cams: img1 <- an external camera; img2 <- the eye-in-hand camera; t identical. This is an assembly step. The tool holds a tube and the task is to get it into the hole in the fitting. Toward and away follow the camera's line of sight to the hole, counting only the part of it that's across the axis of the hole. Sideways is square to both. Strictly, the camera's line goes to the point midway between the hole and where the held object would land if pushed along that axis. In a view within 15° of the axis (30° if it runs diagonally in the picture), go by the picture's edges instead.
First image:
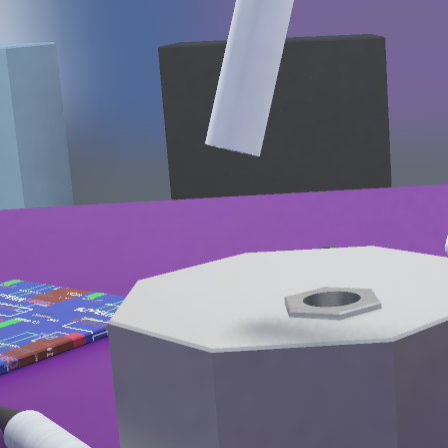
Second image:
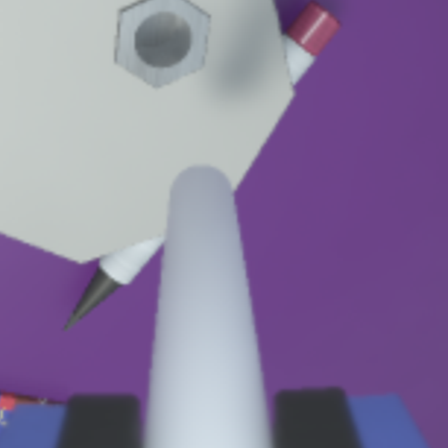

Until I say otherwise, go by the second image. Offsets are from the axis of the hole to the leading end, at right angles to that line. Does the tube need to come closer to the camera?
Yes.
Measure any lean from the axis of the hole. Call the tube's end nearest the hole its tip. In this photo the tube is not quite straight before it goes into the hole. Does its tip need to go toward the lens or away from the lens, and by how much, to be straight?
Toward the lens, 17°
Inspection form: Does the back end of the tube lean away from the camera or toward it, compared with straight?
The back end leans 17° toward the camera.
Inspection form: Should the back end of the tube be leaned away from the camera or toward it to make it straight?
The back end should be leaned 17° away from the camera.
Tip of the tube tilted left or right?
Right
